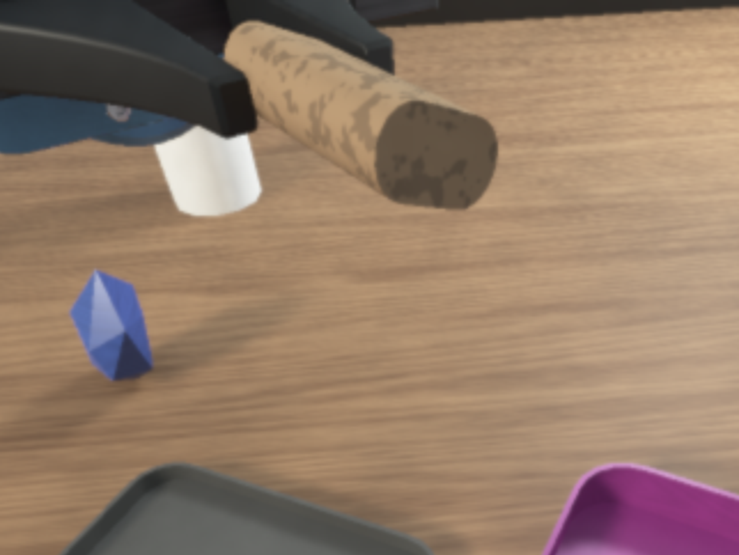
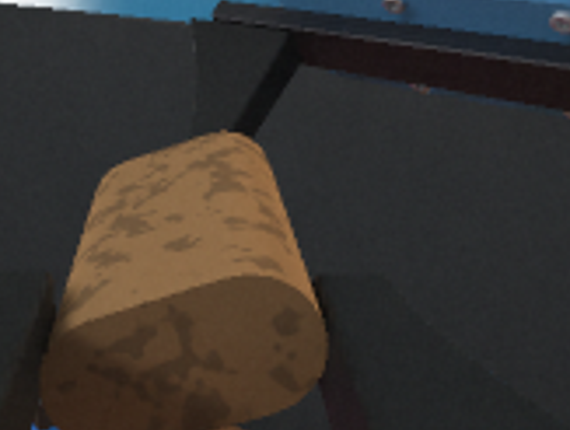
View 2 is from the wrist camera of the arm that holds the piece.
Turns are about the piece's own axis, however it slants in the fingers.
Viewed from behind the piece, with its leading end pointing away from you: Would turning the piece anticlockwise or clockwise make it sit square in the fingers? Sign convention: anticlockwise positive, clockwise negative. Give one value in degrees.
-19
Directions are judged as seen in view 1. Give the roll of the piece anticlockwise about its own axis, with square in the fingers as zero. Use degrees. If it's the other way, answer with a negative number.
-19
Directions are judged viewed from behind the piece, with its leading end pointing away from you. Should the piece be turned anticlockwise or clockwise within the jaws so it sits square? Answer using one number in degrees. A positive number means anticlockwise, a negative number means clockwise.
-19
